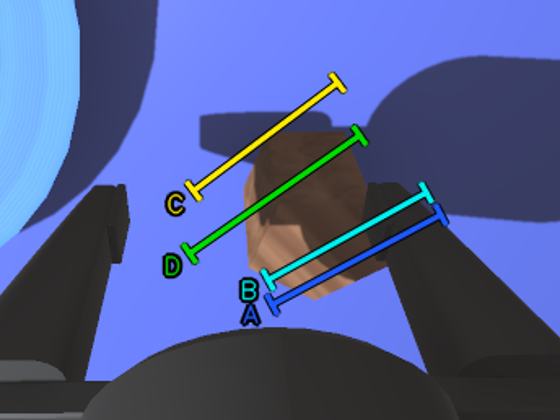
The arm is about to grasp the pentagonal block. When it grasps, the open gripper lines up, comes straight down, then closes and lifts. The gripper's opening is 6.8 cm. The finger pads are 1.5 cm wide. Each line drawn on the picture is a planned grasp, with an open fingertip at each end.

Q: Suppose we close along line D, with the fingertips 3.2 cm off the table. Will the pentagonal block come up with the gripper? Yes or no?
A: No
